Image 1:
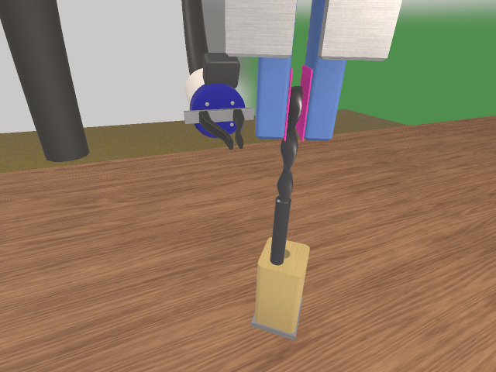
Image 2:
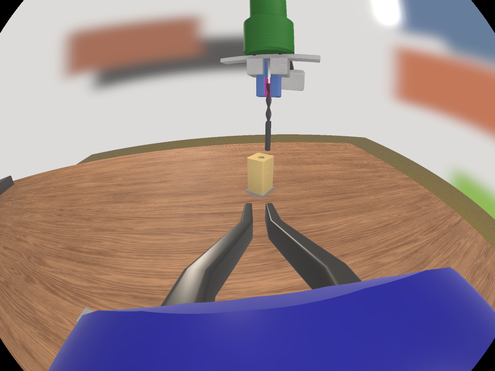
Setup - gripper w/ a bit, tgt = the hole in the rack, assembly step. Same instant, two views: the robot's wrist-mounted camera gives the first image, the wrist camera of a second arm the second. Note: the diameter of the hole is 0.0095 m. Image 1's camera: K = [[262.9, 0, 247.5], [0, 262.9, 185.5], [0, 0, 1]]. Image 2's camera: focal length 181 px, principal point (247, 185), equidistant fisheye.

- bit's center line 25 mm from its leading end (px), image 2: (268, 133)
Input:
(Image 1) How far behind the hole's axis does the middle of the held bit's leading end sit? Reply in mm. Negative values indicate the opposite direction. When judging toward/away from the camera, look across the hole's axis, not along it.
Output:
-15.2
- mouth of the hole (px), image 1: (282, 253)
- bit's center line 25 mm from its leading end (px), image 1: (280, 226)
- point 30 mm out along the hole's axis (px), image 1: (287, 213)
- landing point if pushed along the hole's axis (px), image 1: (275, 269)
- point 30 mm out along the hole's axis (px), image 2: (261, 136)
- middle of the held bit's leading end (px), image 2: (267, 150)
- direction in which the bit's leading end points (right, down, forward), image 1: [-0.03, 0.87, 0.48]
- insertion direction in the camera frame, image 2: [0.02, 0.88, 0.47]
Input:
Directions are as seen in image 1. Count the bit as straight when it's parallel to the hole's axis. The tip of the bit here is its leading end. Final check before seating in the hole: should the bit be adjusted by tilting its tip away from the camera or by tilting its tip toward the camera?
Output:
It should be adjusted by tilting its tip 2° toward the camera.
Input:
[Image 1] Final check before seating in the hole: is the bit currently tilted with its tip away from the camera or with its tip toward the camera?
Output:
It is tilted with its tip 2° away from the camera.
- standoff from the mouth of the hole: 6.5 mm
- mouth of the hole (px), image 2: (261, 157)
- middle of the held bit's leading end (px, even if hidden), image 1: (276, 261)
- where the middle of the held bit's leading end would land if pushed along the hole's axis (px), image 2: (267, 154)
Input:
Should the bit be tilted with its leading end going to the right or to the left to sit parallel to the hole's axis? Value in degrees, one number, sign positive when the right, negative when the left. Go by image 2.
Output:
0
